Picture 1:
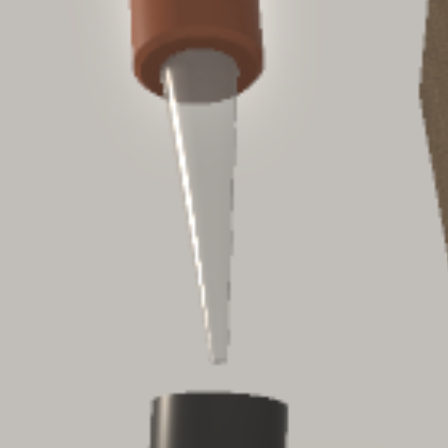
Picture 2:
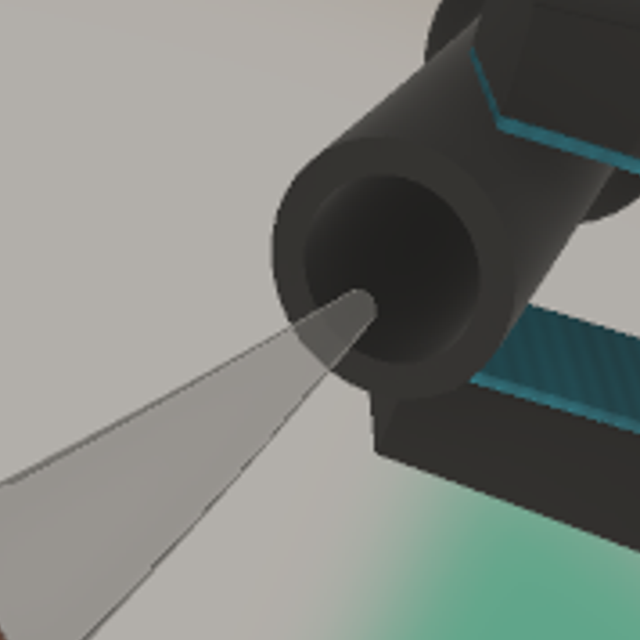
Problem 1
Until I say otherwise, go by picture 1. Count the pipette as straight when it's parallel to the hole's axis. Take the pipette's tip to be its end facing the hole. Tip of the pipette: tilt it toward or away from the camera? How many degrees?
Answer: Away, 7°

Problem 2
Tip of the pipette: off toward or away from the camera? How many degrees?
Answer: Toward, 7°

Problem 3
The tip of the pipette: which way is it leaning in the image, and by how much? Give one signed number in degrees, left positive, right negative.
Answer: -6°
